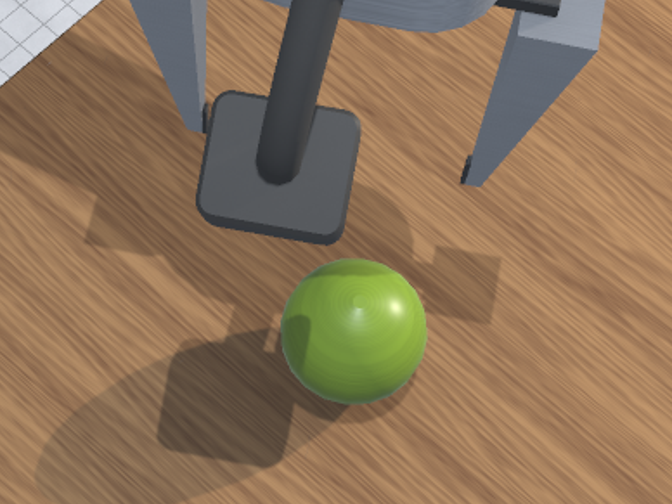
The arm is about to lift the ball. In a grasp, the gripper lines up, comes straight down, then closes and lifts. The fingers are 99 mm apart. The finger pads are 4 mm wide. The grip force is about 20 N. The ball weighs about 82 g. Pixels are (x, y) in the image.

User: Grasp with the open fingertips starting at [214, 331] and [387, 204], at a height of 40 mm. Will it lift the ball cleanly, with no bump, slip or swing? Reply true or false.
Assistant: false
